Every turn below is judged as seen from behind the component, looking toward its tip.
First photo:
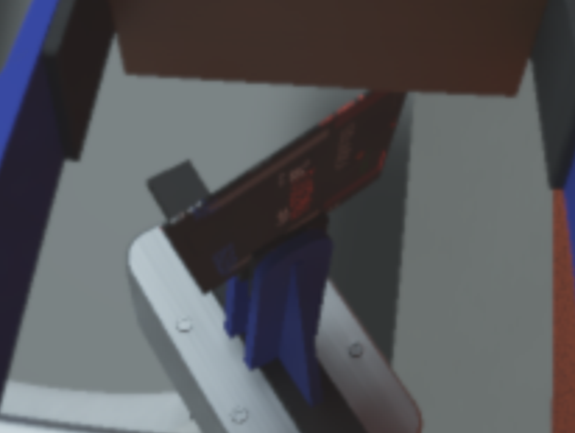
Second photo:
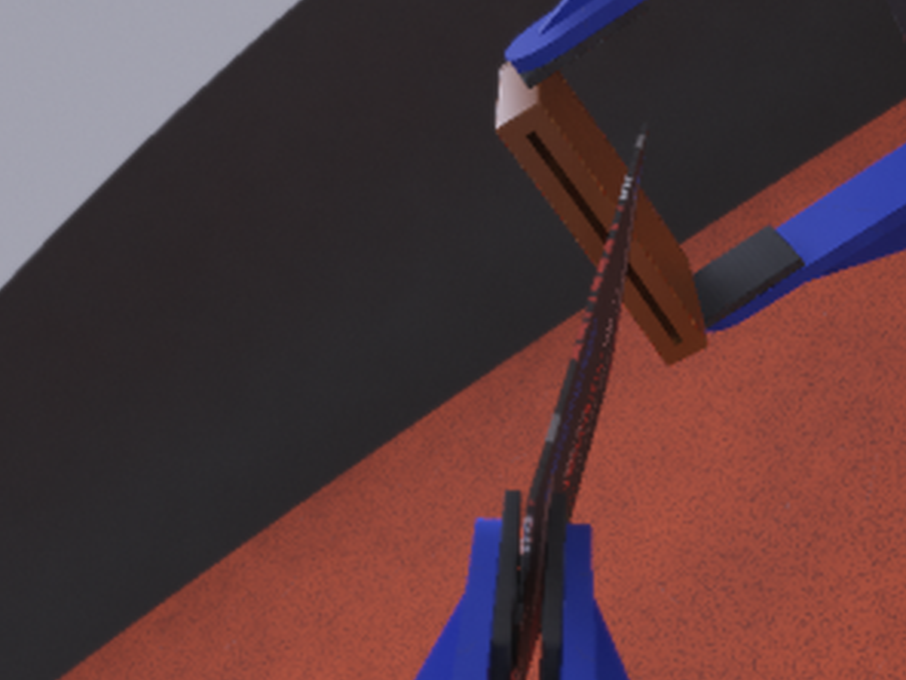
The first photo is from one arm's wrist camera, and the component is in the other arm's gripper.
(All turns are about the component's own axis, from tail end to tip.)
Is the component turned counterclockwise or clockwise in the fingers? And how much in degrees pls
2° clockwise
